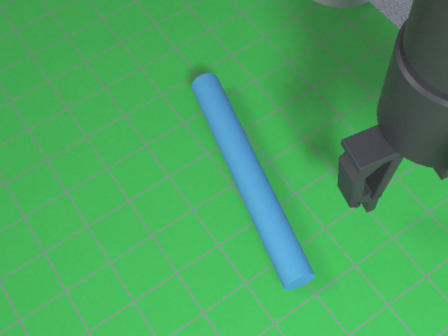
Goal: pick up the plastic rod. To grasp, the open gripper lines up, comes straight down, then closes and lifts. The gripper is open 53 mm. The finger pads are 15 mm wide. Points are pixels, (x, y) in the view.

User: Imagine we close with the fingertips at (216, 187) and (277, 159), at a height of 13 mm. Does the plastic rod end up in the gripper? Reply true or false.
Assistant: true
